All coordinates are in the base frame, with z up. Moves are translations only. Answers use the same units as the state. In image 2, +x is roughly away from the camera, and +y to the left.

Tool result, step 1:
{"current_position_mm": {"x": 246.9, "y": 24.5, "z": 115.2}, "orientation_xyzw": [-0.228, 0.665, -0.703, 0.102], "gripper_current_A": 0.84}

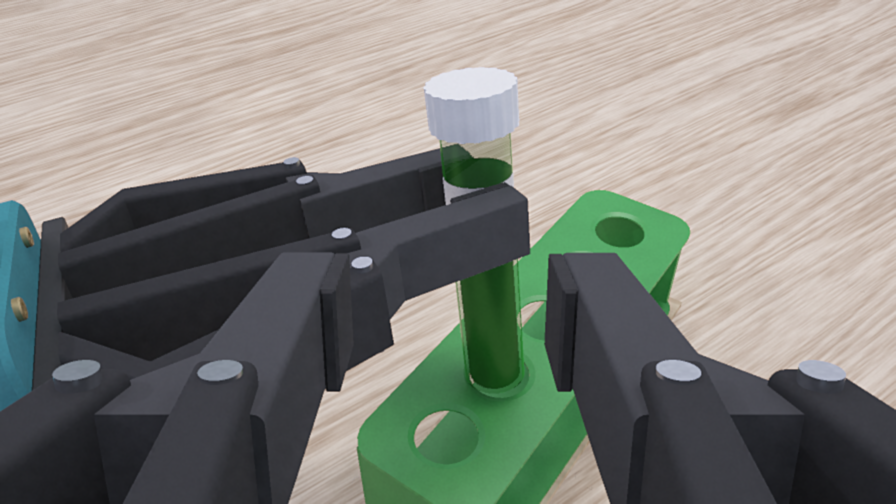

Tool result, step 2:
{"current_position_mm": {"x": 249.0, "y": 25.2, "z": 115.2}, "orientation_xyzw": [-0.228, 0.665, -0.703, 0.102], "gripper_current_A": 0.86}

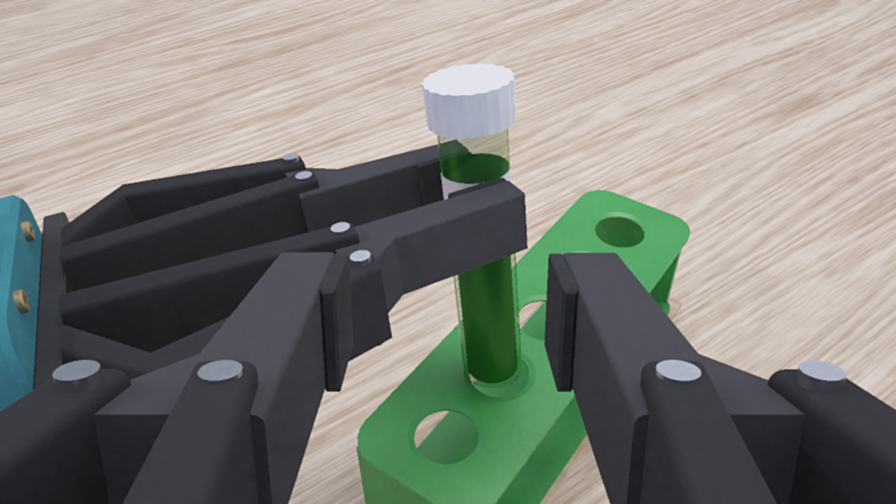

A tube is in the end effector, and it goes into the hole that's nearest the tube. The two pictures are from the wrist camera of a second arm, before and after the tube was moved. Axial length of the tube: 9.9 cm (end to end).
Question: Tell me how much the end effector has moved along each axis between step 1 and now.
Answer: {"x": 2.1, "y": 0.7, "z": 0.0}
